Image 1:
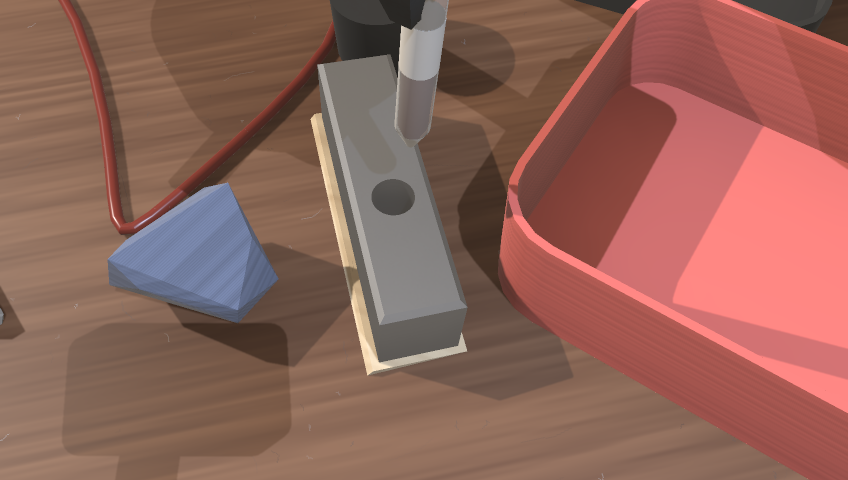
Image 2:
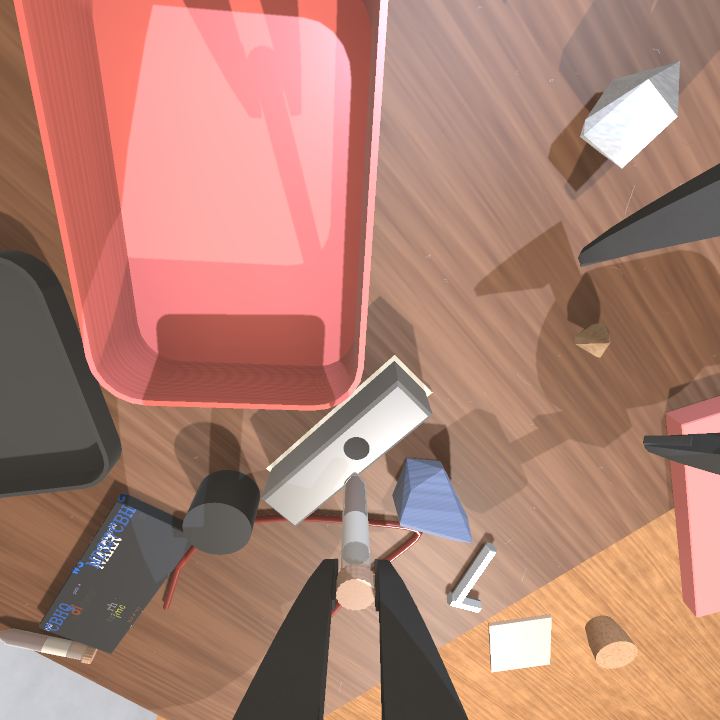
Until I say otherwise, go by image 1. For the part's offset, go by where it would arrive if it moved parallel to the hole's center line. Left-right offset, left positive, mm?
-4.1 mm

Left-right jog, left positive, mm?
4.1 mm

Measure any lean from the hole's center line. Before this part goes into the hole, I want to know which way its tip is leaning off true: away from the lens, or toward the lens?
Away from the lens

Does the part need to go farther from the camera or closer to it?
Farther from the camera, by 2.1 mm.
